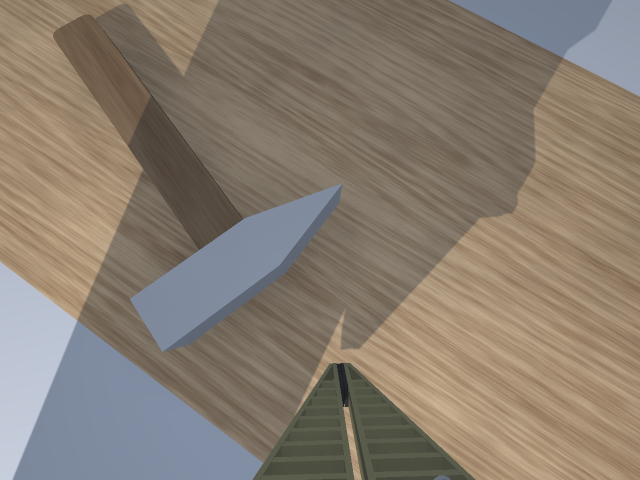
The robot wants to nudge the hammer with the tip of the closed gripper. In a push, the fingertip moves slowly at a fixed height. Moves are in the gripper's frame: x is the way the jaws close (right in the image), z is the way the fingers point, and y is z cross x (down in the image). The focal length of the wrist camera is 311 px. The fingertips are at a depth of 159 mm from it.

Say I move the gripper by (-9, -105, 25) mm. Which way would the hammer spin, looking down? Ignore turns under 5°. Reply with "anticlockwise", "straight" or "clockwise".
anticlockwise

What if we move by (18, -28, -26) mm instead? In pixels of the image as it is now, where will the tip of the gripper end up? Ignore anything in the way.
(384, 331)

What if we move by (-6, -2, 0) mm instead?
(328, 367)

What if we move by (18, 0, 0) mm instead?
(375, 371)
